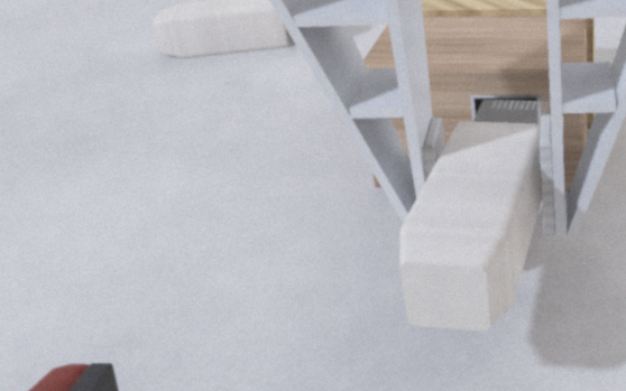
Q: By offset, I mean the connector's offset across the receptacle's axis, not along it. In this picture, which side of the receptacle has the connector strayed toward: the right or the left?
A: It has strayed toward the right.
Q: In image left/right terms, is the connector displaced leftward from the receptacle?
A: No
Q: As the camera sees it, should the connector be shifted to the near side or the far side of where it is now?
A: the far side
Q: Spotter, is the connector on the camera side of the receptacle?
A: Yes
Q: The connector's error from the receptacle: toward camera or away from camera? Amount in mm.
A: Toward camera, 3.6 mm.
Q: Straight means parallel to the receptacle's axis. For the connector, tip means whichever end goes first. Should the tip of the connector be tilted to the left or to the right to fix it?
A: The tip should be tilted to the left.
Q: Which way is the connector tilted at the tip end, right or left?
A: Right
